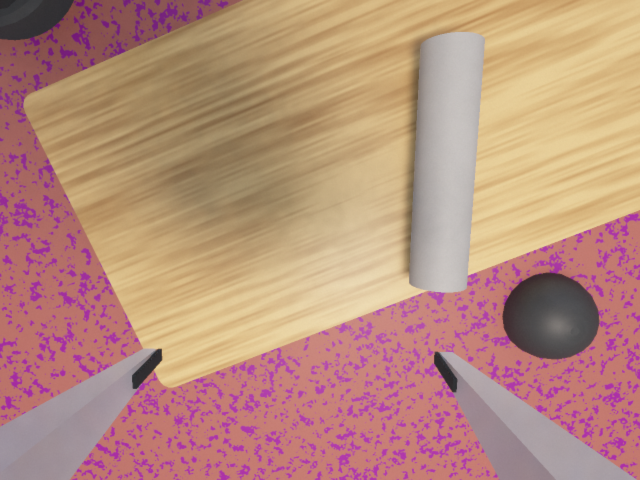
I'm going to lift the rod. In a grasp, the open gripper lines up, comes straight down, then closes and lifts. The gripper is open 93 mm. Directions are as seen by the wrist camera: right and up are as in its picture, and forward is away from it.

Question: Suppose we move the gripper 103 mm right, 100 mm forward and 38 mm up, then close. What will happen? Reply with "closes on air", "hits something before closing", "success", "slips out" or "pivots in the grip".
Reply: success

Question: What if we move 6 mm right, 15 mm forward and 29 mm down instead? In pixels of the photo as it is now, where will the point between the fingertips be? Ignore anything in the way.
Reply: [315, 418]

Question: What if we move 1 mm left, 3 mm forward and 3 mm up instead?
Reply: [297, 344]

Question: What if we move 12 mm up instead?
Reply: [298, 322]

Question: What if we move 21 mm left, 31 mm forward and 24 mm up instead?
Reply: [253, 275]

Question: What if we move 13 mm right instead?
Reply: [334, 355]

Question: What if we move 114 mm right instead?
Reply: [631, 355]

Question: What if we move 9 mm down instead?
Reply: [298, 382]
